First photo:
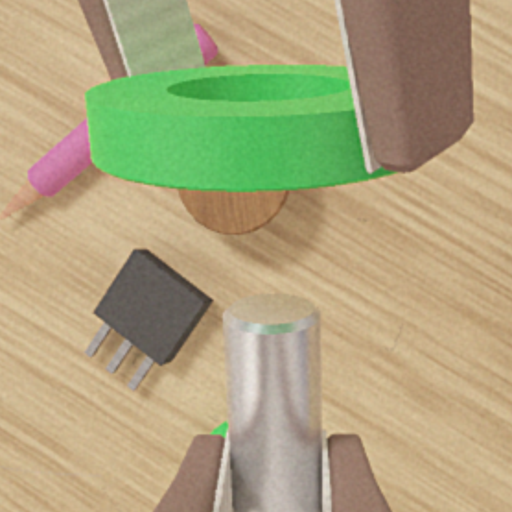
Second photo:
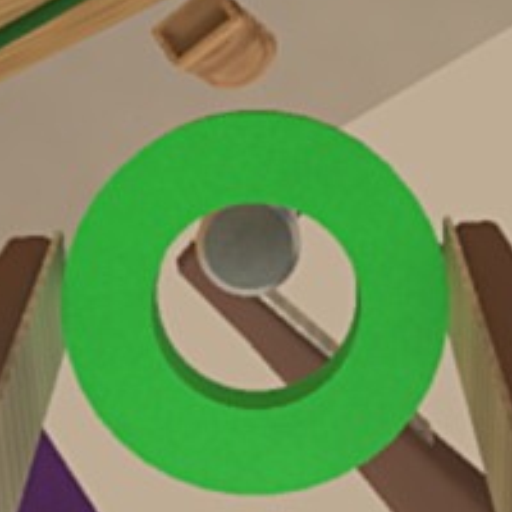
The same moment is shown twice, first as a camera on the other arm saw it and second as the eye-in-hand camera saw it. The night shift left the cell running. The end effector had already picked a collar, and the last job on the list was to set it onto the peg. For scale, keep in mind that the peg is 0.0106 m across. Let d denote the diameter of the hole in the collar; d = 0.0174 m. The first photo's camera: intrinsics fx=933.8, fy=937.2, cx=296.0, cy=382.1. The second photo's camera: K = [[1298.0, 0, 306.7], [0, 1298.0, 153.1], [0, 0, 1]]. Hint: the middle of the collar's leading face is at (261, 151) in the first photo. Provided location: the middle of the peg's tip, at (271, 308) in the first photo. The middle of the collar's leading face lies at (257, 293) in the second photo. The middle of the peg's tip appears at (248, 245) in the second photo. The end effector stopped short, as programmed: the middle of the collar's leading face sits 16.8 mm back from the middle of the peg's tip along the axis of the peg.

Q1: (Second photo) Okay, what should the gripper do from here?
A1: It's lined up and straight, so push it straight on.
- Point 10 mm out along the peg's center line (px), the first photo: (269, 215)
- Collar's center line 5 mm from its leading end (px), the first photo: (259, 97)
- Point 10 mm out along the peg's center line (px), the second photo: (246, 262)
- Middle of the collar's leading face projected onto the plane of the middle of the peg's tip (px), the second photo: (259, 261)
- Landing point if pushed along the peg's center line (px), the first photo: (266, 314)
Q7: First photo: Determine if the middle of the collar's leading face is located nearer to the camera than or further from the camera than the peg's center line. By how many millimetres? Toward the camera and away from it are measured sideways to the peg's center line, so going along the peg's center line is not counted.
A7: Nearer, 2 mm
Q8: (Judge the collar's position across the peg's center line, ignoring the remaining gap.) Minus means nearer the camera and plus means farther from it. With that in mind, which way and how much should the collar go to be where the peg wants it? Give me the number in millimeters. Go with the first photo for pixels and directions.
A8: +2 mm
